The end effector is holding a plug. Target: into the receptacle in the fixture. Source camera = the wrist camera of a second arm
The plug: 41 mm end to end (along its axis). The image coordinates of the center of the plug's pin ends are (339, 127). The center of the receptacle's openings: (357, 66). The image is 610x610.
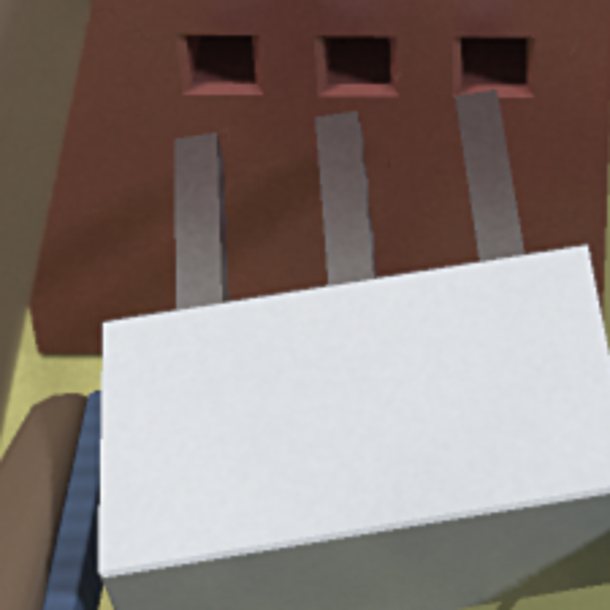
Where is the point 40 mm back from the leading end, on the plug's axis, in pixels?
(378, 566)

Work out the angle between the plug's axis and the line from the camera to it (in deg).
50°

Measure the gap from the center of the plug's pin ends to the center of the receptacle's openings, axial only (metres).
0.0063 m

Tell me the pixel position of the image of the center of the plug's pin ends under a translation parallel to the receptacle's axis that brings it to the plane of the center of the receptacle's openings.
(344, 76)

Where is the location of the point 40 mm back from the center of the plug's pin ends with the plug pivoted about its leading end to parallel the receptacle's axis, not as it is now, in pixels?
(293, 543)

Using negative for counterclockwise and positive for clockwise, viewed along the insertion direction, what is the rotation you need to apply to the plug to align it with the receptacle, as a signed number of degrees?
+5°

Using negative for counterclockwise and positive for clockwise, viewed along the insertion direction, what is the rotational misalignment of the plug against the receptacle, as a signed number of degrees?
-5°

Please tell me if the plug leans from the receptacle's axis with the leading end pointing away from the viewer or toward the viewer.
toward

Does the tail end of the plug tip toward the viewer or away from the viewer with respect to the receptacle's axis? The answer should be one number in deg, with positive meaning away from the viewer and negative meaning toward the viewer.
4

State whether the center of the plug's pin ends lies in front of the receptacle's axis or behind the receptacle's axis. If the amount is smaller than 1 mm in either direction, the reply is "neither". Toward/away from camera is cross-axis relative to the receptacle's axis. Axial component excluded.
behind

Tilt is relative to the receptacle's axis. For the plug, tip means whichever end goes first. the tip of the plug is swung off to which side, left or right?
left

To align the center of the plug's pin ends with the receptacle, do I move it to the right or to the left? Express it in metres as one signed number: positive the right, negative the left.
0.0010
